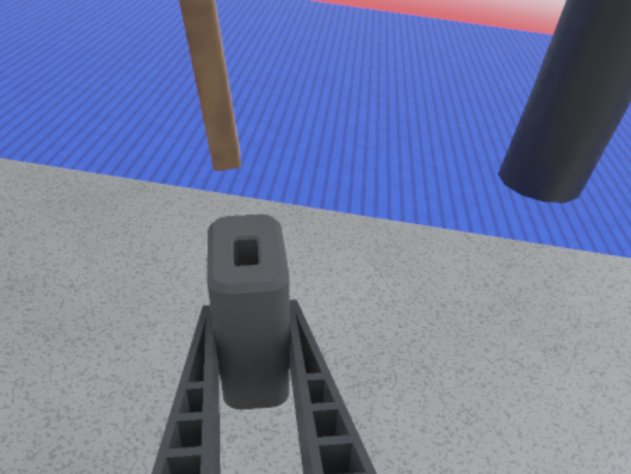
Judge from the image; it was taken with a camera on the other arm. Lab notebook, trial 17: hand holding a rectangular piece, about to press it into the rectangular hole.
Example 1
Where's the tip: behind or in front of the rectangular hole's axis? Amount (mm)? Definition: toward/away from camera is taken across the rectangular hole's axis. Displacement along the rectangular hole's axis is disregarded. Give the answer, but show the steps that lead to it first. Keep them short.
Tip at (227, 159), rectangular hole at (245, 250)
Gap along the axis ≈ 21.4 mm
Pushed straight in, it lands at (234, 249)
Its miss has a component of 1.2 px away from the viewer
Scale that way ≈ 2.59 px/mm
Offset = 1.2 / 2.59 = 0.5 mm
Final answer: behind, 0.5 mm
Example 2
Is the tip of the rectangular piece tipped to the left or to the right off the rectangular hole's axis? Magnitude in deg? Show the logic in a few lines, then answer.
Tip at (227, 159)
20 mm back along its center line: (206, 46)
If it were straight, that would be at (217, 47)
The difference has a component of 10.9 px to the left
At about 5.87 px/mm, that's 10.9 / 5.87 = 1.9 mm
Its tail end leans asin(1.9 / 20) = 5° that way, so its tip points to the right
Final answer: right, 5 degrees
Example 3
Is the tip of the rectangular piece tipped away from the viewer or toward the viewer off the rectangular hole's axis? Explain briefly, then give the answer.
Tip at (227, 159)
20 mm back along its center line: (206, 46)
If it were straight, that would be at (217, 47)
The difference has a component of 2.2 px away from the viewer
At about 1.79 px/mm, that's 2.2 / 1.79 = 1.2 mm
Its tail end leans asin(1.2 / 20) = 3° that way, so its tip points toward the viewer
Final answer: toward
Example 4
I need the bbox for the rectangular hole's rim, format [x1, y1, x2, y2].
[232, 236, 259, 264]
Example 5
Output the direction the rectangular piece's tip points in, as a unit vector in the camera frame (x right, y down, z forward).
[0.12, 0.75, 0.66]
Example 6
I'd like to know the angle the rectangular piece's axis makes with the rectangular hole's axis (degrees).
6 degrees
